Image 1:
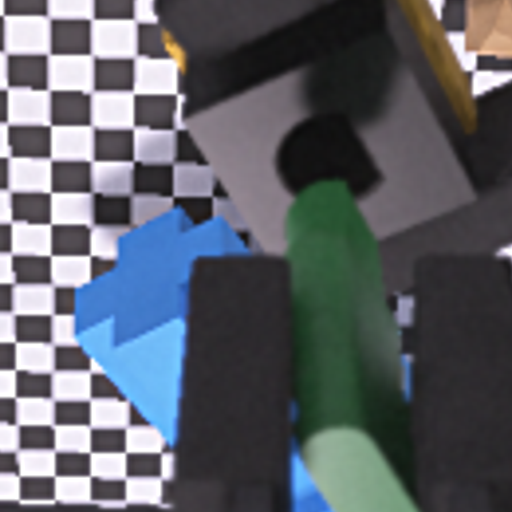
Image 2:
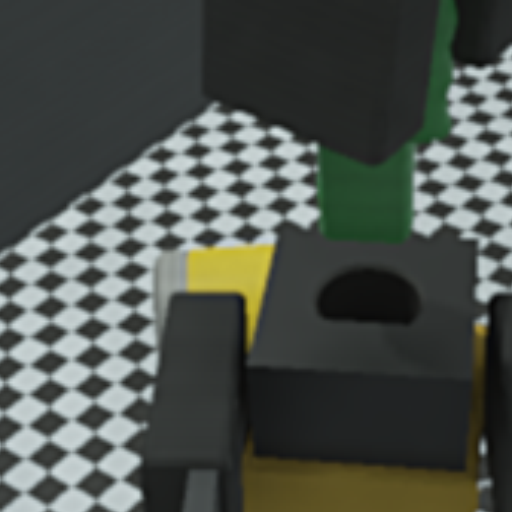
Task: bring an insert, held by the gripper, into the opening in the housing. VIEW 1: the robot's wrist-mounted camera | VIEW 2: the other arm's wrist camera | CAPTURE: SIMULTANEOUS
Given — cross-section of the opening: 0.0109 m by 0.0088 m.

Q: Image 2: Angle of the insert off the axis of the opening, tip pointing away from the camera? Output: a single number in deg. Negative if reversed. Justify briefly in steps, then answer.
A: Tip at [366, 225]
10 mm back along its center line: [365, 143]
If it were straight, that would be at [366, 143]
The difference has a component of 0.2 px nearer to the camera
At about 5.95 px/mm, that's 0.2 / 5.95 = 0.0 mm
Its back end leans asin(0.0 / 10) = 0° that way
Answer: 0
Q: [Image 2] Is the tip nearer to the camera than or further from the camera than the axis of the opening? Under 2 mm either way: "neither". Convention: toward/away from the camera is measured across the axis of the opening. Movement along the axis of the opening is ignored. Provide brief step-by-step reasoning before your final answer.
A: Image 2: tip at [366, 225], opening at [368, 298]
Image 1: tip at [334, 218], opening at [332, 160]
Let g be the gap along the axis, d the offset away from image 2's camera, and s the offset to the right in image 2
s ≈ -0.3 mm
In image 2 it looks 7.3 mm out along the axis: 0.76 g + 0.65 d = 7.3
In image 1 it looks -0.4 mm across the axis (right is positive): -0.9 d - 0.44 s = -0.4
Solving: g = 9.1 mm, d = 0.6 mm
Answer: neither
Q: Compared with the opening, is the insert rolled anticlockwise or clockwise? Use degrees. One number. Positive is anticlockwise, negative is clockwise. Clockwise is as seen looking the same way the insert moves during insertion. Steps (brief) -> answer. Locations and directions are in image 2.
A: Across its tip, its midline runs from [321, 223] to [411, 228]
Matched to the opening, that would run from [321, 223] to [411, 228]
So it's rolled about 0°
Answer: 0
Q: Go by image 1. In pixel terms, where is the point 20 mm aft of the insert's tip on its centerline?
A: [348, 351]
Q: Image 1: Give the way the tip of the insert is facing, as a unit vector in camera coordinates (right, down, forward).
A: [-0.03, -0.63, 0.78]
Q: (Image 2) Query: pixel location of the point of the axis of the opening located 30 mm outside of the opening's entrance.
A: [369, 47]
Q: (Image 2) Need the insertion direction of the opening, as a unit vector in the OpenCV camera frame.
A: [0.01, 0.75, 0.66]
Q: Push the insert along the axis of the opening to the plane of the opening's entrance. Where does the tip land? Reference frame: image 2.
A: [366, 295]
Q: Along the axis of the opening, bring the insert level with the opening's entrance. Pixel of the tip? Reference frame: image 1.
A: [329, 165]
